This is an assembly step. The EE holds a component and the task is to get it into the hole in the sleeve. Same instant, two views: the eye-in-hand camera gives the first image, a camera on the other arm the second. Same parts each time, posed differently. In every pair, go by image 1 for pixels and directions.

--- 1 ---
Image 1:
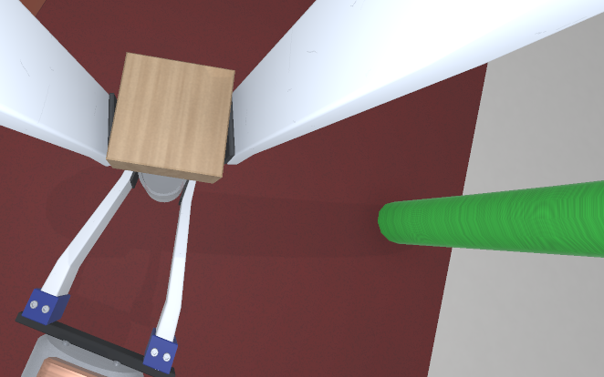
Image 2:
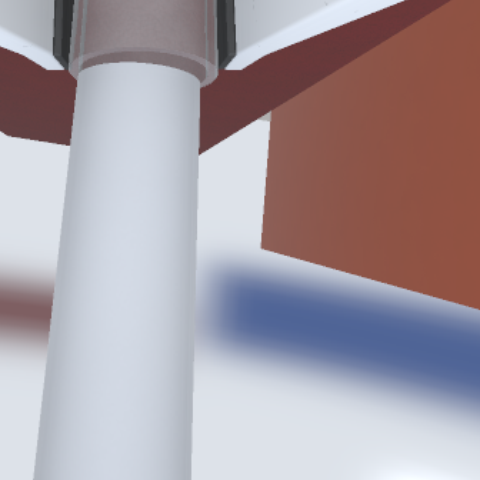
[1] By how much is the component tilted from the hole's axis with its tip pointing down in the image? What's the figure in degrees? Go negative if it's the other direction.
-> 0
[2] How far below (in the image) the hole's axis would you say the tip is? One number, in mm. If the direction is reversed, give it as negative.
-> 2.3
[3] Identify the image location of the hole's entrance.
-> [163, 170]
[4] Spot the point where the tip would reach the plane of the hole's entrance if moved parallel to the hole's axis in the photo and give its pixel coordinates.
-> [163, 173]
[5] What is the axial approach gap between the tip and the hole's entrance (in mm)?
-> 2.8

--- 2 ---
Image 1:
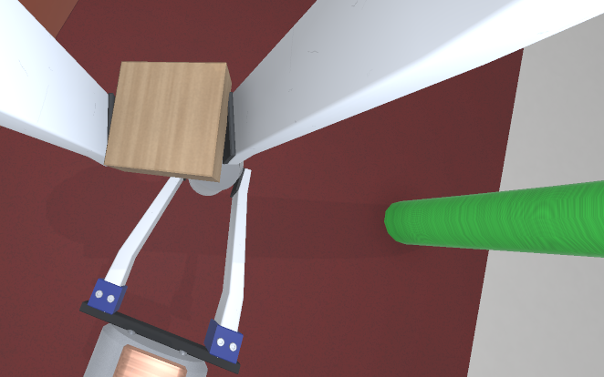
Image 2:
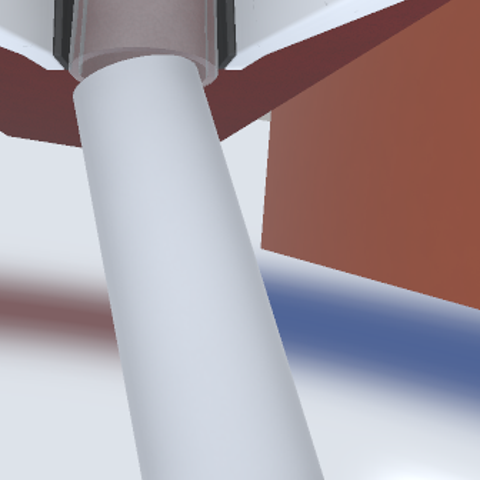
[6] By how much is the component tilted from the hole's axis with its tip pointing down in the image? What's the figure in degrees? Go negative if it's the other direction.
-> -1
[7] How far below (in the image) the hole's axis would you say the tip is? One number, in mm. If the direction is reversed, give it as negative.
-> 6.3
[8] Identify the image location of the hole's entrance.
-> [218, 162]
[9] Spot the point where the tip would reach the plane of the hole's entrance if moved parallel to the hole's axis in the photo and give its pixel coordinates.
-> [217, 170]
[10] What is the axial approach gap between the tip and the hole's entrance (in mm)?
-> 5.1
